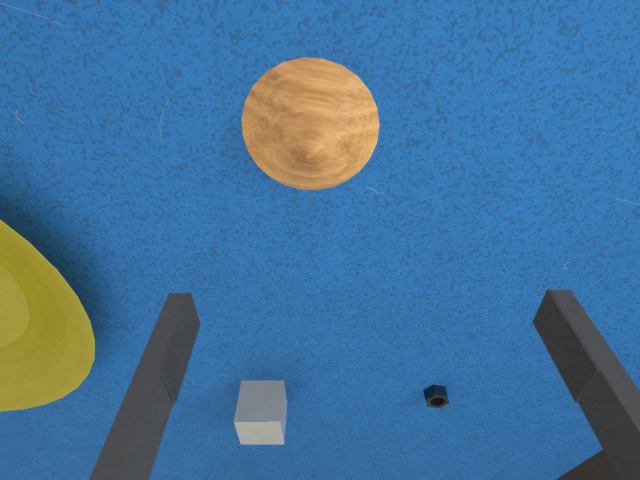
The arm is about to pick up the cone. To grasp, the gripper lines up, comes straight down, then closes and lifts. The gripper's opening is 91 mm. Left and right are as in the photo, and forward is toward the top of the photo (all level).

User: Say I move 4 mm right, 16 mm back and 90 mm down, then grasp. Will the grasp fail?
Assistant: Yes

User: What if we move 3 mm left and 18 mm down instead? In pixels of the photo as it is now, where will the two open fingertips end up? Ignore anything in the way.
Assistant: (202, 264) and (504, 260)

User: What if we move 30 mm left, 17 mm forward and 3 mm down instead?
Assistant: (67, 252) and (434, 247)
